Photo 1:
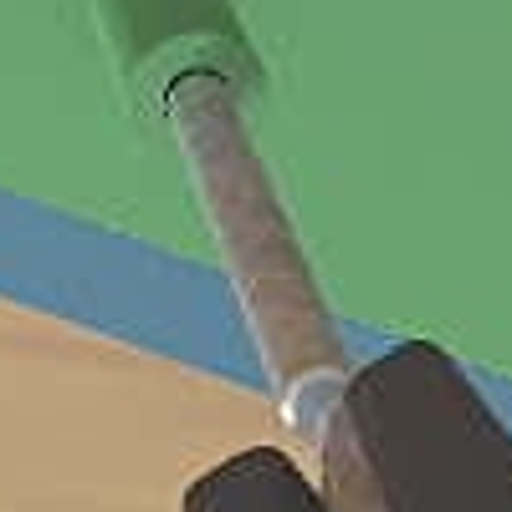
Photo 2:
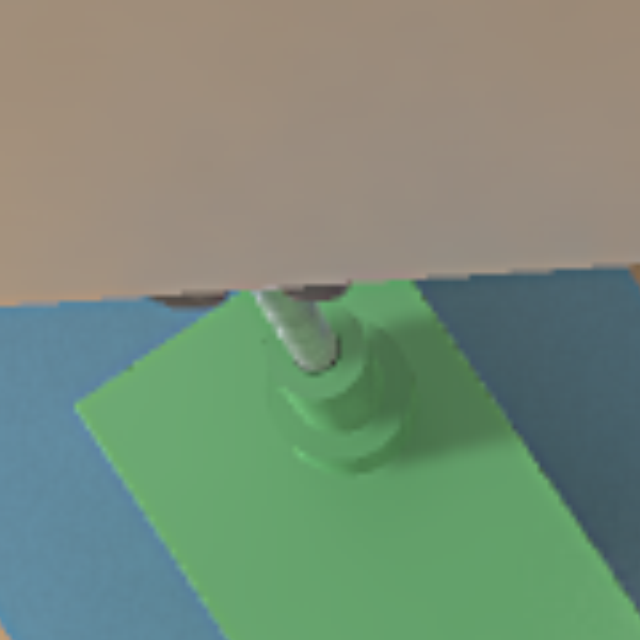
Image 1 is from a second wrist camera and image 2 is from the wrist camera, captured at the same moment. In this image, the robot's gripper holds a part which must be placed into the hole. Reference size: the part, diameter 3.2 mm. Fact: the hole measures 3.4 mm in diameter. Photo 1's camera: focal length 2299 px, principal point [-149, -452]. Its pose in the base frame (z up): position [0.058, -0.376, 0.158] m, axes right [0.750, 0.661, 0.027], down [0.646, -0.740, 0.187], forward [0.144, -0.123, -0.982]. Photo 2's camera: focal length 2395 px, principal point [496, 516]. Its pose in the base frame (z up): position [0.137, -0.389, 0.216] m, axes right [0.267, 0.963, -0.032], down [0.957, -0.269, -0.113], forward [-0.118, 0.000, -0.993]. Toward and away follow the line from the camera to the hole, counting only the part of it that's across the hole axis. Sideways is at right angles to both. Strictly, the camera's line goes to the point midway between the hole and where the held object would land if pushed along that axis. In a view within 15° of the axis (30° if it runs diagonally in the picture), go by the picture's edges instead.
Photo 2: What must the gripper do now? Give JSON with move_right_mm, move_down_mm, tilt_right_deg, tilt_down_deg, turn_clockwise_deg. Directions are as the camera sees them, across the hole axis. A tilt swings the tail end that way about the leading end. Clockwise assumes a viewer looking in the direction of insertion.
{"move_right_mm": 0.0, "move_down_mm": 0.0, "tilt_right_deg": 0, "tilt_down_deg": 0, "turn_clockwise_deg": 0}

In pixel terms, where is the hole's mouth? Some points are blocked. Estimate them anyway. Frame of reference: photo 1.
[198, 100]

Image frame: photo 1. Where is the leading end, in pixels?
[198, 101]

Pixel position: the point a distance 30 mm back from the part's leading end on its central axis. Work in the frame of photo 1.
[349, 462]

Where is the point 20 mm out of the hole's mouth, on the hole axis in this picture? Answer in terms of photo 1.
[287, 314]

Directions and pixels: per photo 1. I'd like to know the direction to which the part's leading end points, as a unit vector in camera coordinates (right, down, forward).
[-0.03, -0.19, 0.98]

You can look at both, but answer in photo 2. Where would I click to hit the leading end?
[315, 348]

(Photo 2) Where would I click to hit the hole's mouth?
[315, 348]

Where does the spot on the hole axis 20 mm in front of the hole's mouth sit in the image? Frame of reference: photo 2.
[280, 287]

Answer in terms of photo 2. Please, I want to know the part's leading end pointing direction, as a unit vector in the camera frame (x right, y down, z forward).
[0.03, 0.11, 0.99]

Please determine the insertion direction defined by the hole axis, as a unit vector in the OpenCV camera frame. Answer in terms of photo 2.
[0.03, 0.11, 0.99]

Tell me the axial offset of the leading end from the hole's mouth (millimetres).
0.2 mm

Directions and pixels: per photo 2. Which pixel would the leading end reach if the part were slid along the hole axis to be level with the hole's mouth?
[315, 348]

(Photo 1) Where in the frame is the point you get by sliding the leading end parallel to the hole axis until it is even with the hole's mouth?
[198, 100]

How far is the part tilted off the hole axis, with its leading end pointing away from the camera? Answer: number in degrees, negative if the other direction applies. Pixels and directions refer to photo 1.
0
